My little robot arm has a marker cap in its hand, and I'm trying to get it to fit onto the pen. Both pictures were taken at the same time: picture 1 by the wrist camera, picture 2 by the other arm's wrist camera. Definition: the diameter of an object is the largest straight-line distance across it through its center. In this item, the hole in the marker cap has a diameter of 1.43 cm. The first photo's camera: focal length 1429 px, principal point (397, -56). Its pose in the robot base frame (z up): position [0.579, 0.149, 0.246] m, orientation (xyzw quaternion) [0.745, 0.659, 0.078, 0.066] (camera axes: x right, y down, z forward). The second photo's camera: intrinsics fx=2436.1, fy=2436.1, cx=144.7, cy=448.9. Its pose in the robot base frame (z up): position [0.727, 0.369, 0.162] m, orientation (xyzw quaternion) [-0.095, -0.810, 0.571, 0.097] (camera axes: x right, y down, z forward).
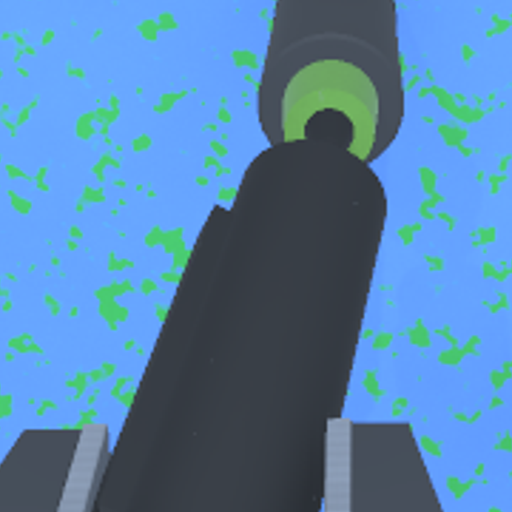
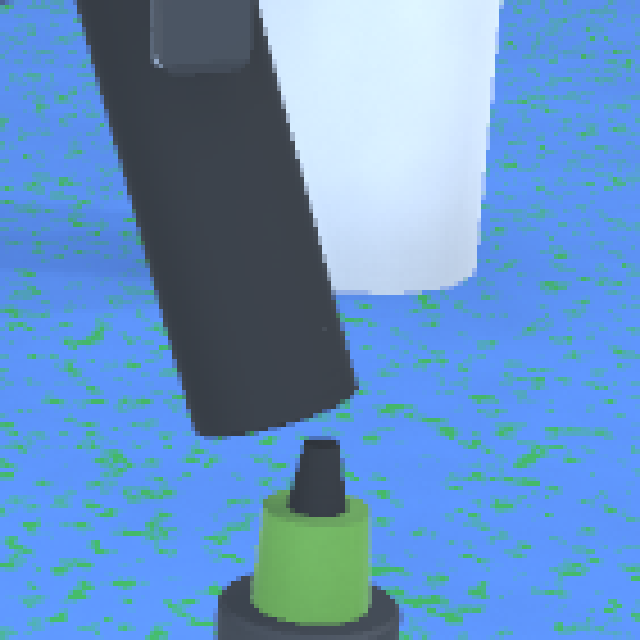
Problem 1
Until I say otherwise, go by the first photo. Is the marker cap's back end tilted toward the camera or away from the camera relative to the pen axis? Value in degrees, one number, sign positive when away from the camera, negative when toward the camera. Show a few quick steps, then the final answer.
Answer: Leading end at (314, 198)
30 mm back along its center line: (260, 380)
If it were straight, that would be at (305, 309)
The difference has a component of 81.2 px away from the camera
At about 8.97 px/mm, that's 81.2 / 8.97 = 9.1 mm
Its back end leans asin(9.1 / 30) = 18° that way, so its leading end points toward the camera
=> 18
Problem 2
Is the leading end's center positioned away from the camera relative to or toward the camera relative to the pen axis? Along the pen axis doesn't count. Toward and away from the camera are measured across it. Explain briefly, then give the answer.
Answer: The first photo: leading end at (314, 198), pen at (328, 151)
The second photo: leading end at (276, 410), pen at (321, 443)
Let g be the gap along the axis, d the offset away from the first photo's camera, and s the offset to the right in the first photo
s ≈ -1.4 mm
In the first photo it looks 5.7 mm out along the axis: 0.34 g + 0.94 d + 0.01 s = 5.7
In the second photo it looks 3.1 mm out along the axis: 0.95 g - 0.05 d - 0.32 s = 3.1
Solving: g = 3.1 mm, d = 5.0 mm
=> away
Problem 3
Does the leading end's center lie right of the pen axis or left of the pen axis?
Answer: left
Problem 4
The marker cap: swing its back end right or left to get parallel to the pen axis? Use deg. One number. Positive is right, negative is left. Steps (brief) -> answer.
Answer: Leading end at (314, 198)
30 mm back along its center line: (260, 380)
If it were straight, that would be at (305, 309)
The difference has a component of 41.6 px left
At about 9.74 px/mm, that's 41.6 / 9.74 = 4.3 mm
Its back end leans asin(4.3 / 30) = 8° that way, so its leading end points right
=> 8
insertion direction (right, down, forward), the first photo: [-0.03, -0.20, 0.98]
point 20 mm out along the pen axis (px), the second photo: (335, 262)
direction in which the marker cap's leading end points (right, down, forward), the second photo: [0.26, 0.94, 0.20]
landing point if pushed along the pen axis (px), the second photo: (274, 437)
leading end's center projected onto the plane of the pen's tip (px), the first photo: (314, 189)
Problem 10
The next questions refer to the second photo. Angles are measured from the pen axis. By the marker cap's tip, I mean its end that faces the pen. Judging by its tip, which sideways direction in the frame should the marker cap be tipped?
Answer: Left
